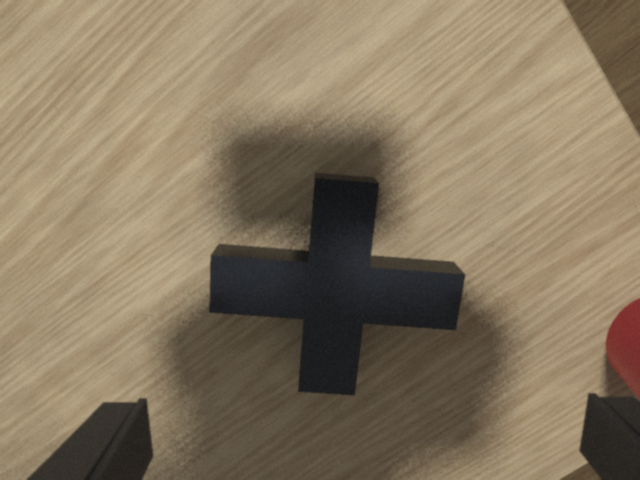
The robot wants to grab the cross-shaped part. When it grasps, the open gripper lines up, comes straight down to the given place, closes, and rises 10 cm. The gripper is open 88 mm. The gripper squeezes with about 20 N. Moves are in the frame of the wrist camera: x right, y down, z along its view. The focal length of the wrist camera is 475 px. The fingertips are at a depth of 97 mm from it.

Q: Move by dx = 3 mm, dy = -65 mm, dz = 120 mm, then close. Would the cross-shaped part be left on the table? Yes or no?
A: No

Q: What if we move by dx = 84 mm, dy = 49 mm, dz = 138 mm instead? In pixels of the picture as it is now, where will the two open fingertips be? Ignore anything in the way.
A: (420, 416) and (597, 414)
